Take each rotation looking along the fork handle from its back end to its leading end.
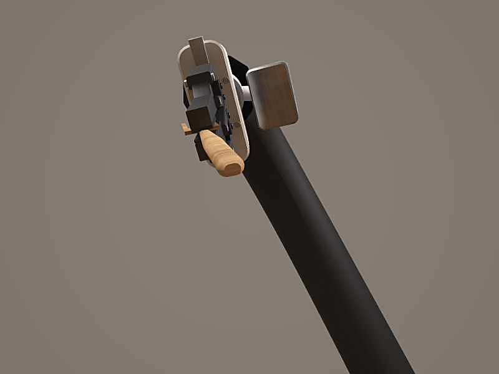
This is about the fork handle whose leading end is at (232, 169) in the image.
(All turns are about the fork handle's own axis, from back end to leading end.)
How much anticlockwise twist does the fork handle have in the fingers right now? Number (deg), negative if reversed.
5

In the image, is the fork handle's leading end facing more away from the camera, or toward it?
toward

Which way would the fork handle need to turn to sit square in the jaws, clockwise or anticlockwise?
clockwise
